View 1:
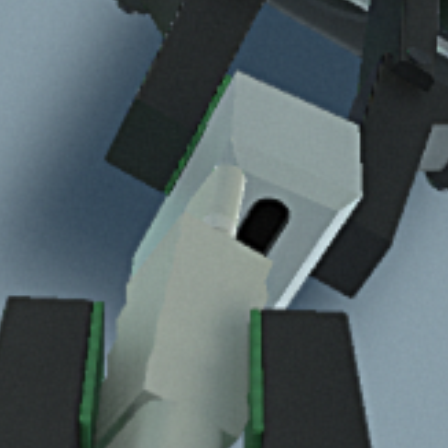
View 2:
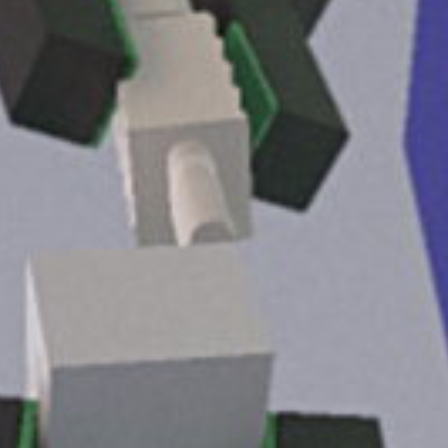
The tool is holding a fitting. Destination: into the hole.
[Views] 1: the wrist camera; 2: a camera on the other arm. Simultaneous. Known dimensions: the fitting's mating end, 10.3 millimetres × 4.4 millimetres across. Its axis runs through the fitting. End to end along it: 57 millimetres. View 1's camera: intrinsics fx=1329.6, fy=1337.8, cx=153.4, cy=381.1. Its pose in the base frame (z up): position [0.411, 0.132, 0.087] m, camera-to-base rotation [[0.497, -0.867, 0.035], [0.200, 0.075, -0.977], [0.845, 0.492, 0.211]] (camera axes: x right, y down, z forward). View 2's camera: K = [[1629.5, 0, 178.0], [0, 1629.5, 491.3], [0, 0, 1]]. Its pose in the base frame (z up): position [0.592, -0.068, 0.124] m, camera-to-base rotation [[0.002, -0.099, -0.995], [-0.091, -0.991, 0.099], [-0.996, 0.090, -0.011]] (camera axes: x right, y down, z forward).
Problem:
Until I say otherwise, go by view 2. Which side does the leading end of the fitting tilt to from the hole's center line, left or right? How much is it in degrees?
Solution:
Left, 2°

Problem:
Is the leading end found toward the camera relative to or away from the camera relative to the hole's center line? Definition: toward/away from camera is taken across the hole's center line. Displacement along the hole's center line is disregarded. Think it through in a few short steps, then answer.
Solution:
View 2: leading end at (212, 266), hole at (129, 322)
View 1: leading end at (216, 193), hole at (258, 232)
Let g be the gap along the axis, d the offset away from view 2's camera, and s the offset to the right in view 2
s ≈ 9.0 mm
In view 2 it looks 3.1 mm out along the axis: 0.6 g - 0.8 d + 0.04 s = 3.1
In view 1 it looks -4.7 mm out along the axis: 0.6 g + 0.6 d - 0.53 s = -4.7
Solving: g = 2.0 mm, d = -1.9 mm
=> Toward

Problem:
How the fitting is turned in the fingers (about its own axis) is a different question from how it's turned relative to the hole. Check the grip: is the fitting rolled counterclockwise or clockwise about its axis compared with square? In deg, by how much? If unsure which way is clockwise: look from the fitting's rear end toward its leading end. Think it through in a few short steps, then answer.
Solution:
Across its leading end, its midline runs from (191, 268) to (234, 263)
Square in the fingers, that would run from (193, 259) to (232, 273)
So it's rolled about 28° clockwise
=> Clockwise, 28°

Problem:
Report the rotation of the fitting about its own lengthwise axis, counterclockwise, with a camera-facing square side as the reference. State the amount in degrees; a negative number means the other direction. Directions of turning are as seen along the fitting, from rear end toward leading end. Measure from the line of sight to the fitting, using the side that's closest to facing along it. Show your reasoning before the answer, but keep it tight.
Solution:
Across its leading end, its midline runs from (191, 268) to (234, 263)
Square to the camera, that would run from (191, 272) to (234, 260)
So it's rolled about 10° counterclockwise
=> +10

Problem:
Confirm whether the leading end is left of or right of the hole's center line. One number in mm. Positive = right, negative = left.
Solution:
+9.0

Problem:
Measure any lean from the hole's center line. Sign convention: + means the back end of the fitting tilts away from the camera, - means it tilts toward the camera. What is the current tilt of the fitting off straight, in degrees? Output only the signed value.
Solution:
+4

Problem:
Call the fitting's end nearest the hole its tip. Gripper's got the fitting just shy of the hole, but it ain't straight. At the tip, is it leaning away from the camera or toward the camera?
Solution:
Toward

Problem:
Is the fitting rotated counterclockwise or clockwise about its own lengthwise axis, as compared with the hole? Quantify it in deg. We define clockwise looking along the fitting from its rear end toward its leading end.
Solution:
Clockwise, 6°

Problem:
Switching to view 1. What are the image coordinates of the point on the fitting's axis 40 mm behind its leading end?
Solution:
(166, 421)

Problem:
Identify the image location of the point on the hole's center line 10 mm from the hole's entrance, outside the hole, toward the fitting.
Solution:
(255, 280)

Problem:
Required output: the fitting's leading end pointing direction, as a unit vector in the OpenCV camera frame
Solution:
[0.16, -0.70, 0.70]

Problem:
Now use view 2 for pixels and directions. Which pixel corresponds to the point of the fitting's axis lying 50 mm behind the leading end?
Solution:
(154, 48)

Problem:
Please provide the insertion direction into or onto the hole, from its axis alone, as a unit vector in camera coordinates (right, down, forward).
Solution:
[0.18, 0.66, -0.73]

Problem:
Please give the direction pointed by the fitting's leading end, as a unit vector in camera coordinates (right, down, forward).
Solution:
[0.12, 0.62, -0.77]

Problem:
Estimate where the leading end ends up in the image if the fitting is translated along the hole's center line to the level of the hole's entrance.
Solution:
(217, 279)

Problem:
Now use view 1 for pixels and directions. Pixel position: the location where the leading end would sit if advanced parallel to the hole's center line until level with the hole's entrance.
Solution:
(216, 183)

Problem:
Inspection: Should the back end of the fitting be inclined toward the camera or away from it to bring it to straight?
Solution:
The back end should be inclined 2° toward the camera.

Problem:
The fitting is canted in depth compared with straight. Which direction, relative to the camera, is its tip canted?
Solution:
Toward the camera
